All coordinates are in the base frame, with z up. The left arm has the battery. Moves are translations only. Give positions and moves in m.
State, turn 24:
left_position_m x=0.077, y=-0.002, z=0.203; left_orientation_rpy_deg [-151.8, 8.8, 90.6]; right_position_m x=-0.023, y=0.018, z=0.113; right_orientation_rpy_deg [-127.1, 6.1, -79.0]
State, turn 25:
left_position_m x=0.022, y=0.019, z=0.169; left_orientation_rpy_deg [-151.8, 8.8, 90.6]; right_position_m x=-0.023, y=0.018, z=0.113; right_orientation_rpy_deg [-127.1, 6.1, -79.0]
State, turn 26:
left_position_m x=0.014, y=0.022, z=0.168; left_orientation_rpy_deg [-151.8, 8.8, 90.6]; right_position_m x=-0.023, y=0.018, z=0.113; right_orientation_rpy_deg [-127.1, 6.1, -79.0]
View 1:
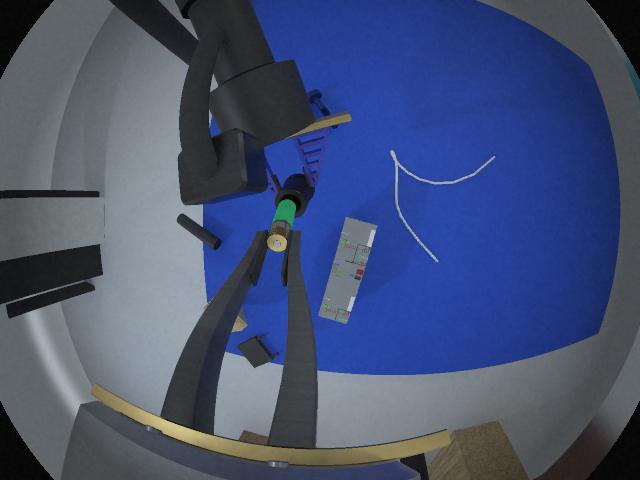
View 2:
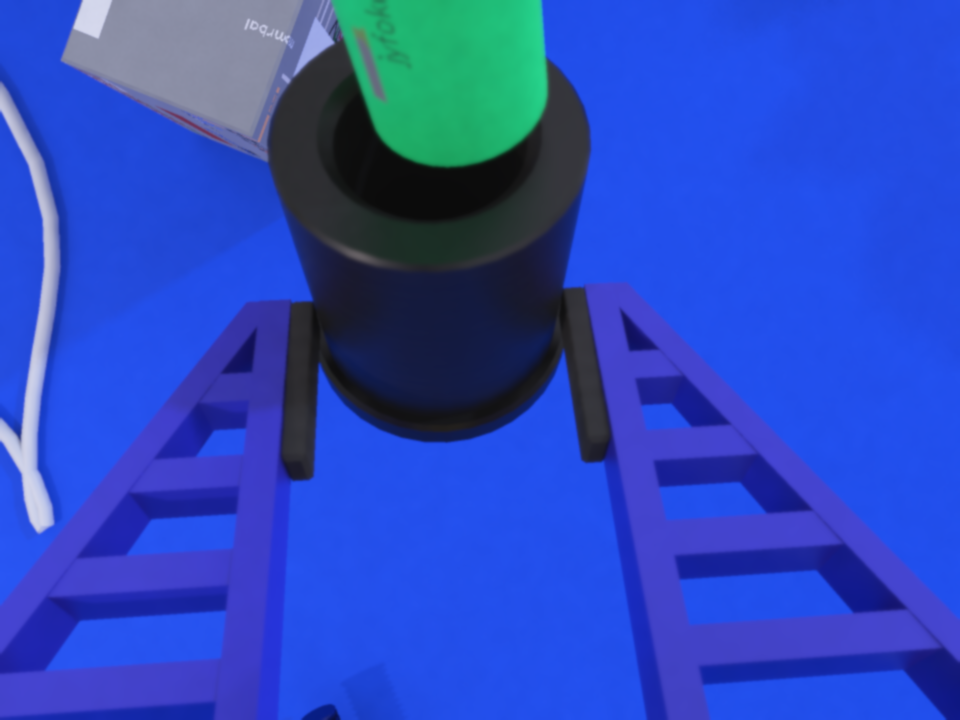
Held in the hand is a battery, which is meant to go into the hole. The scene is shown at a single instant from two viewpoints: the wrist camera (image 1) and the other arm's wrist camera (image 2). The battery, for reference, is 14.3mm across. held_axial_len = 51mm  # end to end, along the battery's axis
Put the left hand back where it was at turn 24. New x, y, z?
x=0.077, y=-0.002, z=0.203
